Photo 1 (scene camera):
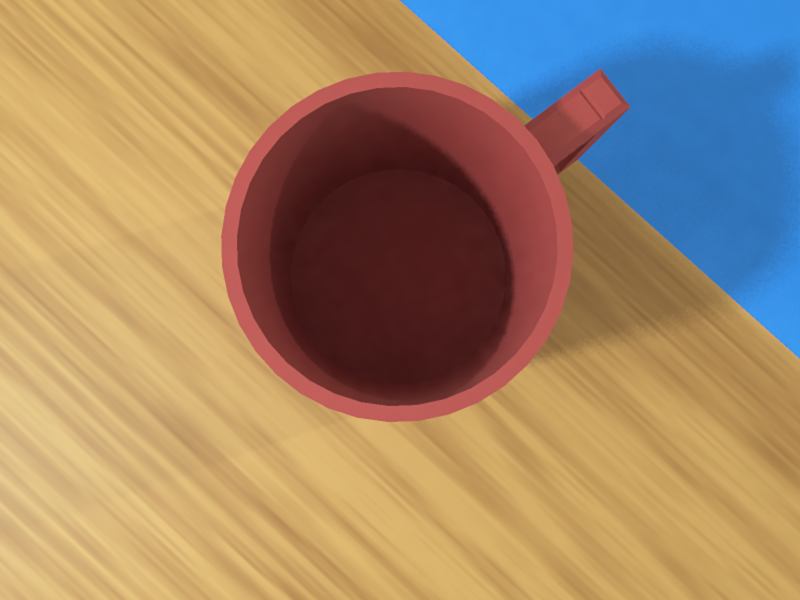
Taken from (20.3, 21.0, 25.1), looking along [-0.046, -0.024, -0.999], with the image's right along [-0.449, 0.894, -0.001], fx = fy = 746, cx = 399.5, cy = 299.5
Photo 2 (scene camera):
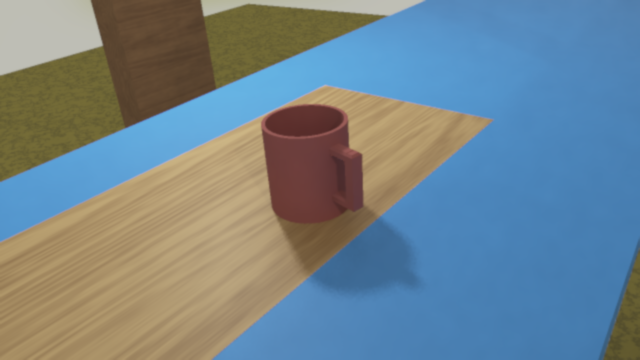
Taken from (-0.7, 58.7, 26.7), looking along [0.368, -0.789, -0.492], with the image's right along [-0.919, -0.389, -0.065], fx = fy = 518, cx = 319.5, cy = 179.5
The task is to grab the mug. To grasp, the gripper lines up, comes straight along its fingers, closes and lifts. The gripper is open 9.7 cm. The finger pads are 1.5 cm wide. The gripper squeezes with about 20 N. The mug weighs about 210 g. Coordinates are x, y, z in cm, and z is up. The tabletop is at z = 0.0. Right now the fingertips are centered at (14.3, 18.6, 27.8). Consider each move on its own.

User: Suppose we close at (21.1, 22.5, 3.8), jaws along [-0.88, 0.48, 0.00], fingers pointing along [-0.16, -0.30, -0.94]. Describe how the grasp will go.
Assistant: A finger catches its edge, and pushes it aside.

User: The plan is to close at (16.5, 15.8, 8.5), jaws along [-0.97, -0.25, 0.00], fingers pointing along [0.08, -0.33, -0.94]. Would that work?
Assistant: No.

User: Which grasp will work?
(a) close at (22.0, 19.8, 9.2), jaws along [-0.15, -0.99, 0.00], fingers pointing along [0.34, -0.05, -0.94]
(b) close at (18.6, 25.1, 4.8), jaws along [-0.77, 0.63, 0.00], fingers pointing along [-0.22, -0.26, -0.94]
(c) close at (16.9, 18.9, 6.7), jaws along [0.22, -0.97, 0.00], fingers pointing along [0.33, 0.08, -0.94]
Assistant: (c)

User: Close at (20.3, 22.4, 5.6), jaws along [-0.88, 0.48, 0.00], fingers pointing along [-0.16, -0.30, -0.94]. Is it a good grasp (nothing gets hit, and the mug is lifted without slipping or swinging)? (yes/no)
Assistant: no

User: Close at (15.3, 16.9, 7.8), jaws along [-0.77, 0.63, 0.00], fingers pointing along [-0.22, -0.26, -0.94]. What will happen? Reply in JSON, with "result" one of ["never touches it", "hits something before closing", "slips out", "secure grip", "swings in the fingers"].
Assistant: {"result": "slips out"}

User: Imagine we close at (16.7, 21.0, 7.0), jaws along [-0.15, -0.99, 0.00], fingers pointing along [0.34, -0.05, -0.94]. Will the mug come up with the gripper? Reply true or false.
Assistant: true

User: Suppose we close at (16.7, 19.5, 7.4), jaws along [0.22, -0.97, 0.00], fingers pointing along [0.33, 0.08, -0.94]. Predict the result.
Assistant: It's held firmly, and lifts cleanly.

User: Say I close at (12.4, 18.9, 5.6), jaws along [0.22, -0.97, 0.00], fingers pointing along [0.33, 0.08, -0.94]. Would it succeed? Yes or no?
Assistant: No
